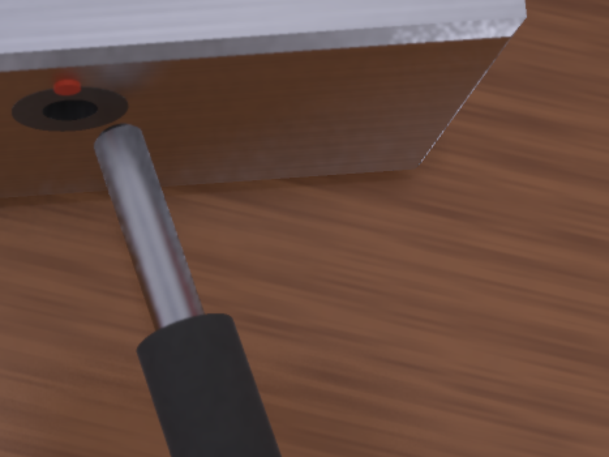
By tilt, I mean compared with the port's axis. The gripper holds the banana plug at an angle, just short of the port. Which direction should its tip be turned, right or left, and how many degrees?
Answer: Right, 13 degrees
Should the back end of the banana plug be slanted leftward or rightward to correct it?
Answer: It should be slanted leftward.
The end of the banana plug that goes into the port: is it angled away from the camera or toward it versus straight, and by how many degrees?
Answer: Away from the camera, 10°
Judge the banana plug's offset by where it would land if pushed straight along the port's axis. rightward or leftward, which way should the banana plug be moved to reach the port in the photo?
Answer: leftward
